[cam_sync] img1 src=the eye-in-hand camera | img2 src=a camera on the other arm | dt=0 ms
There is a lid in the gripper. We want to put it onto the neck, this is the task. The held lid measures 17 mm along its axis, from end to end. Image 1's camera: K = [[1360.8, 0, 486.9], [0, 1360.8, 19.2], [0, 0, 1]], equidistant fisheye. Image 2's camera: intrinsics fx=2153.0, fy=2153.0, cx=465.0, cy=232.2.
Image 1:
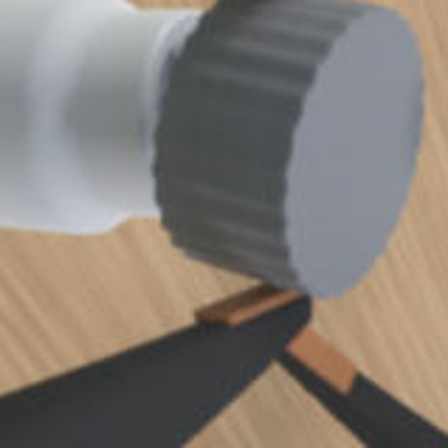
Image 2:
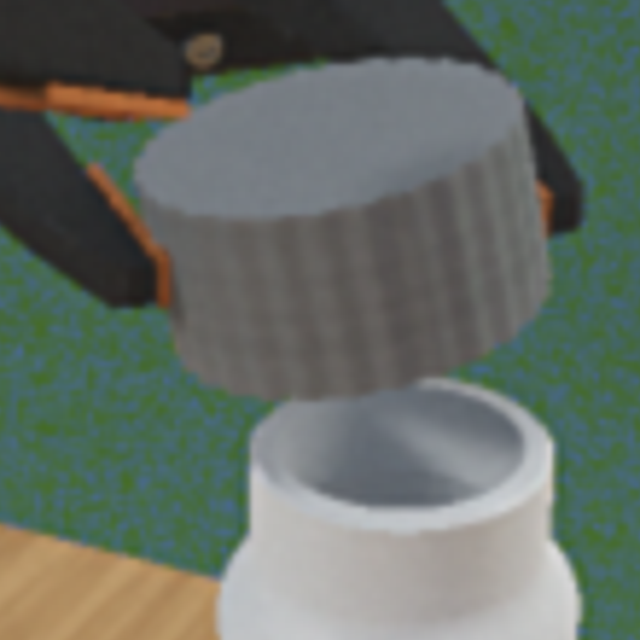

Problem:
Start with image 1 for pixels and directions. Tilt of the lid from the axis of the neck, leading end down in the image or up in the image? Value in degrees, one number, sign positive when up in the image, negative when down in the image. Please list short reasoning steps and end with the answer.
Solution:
Leading end at [235, 124]
10 mm back along its center line: [306, 141]
If it were straight, that would be at [310, 126]
The difference has a component of 15.0 px down in the image
At about 8.47 px/mm, that's 15.0 / 8.47 = 1.8 mm
Its rear end leans asin(1.8 / 10) = 10° that way, so its leading end points up in the image
Final answer: +10

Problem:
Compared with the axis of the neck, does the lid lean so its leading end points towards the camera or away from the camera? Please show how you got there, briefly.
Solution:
If it were straight, the lid would be seen about 62° from end-on
It's seen about 60° from end-on
Its rear end leans 62 - 60 = 2° towards the camera, so its leading end points away from the camera
Final answer: away

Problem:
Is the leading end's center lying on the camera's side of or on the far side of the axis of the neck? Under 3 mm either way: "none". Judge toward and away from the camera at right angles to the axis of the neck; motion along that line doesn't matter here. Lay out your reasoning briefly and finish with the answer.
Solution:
Image 1: leading end at [235, 124], neck at [197, 115]
Image 2: leading end at [362, 304], neck at [401, 444]
Let g be the gap along the axis, d the offset away from image 1's camera, and s the offset downward in image 1
s ≈ 1.0 mm
In image 1 it looks 4.7 mm out along the axis: 0.87 g + 0.49 d = 4.7
In image 2 it looks 12.6 mm out along the axis: 0.87 g - 0.47 d - 0.16 s = 12.6
Solving: g = 10.1 mm, d = -8.4 mm
Final answer: camera's side

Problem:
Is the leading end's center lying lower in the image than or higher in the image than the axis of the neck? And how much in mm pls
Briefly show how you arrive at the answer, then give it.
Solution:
Leading end at [235, 124], neck at [197, 115]
Gap along the axis ≈ 10.1 mm
Pushed straight on, it lands at [164, 121]
Its miss has a component of 7.6 px down in the image
Scale that way ≈ 7.87 px/mm
Offset = 7.6 / 7.87 = 1.0 mm
Final answer: lower, 1.0 mm
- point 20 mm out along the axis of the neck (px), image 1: [338, 119]
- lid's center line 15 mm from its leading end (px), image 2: [332, 155]
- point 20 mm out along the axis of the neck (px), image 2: [404, 242]
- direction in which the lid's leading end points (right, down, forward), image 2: [0.16, 0.90, 0.42]
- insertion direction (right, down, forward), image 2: [-0.02, 0.91, 0.41]
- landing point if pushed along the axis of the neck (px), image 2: [362, 402]
